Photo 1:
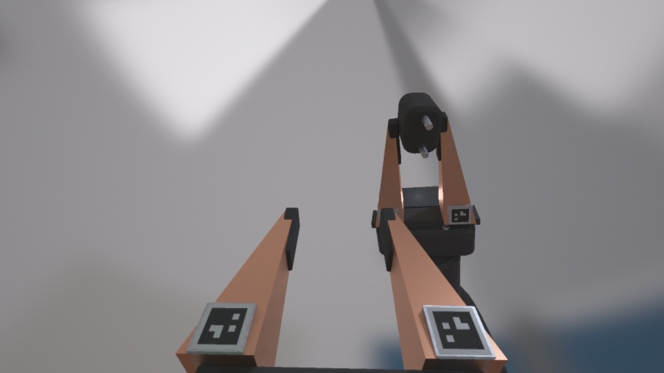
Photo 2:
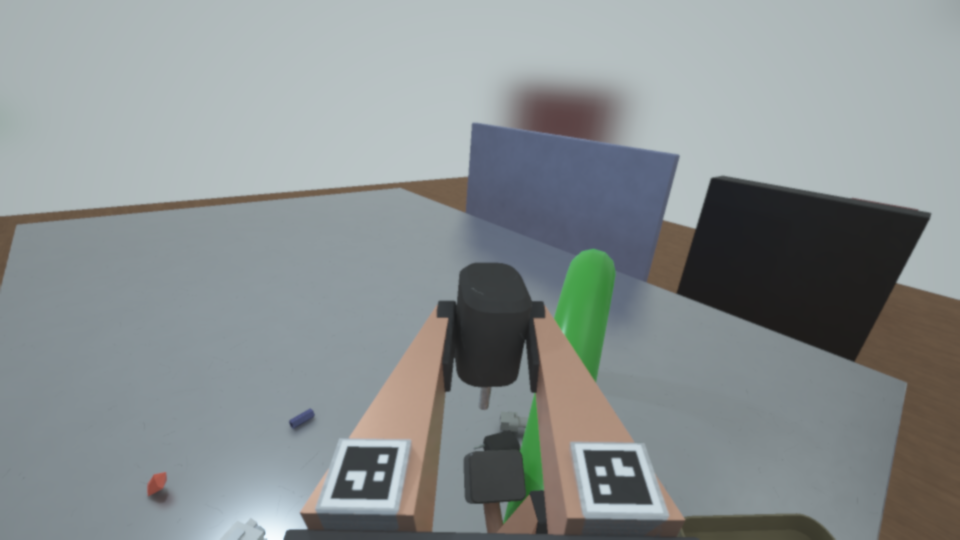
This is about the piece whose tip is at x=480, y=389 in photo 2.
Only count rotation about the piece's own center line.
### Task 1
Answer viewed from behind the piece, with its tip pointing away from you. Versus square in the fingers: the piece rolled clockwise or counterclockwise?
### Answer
Counterclockwise

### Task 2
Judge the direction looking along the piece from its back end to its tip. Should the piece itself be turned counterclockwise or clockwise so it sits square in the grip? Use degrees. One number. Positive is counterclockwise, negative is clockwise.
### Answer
-9

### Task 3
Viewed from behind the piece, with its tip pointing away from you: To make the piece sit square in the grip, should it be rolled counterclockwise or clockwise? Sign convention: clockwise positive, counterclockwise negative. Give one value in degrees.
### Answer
9

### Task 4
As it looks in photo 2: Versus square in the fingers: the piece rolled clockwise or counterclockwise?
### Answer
Counterclockwise
